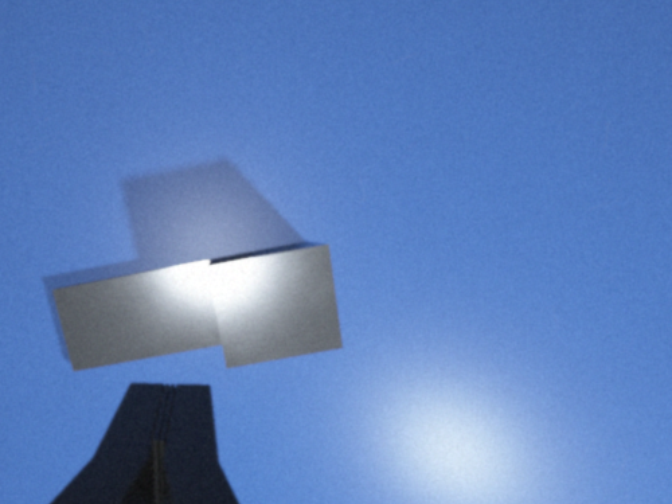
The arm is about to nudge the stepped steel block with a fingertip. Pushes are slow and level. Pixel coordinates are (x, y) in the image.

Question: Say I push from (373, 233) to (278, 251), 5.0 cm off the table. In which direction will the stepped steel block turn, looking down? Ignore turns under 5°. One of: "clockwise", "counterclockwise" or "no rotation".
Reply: counterclockwise
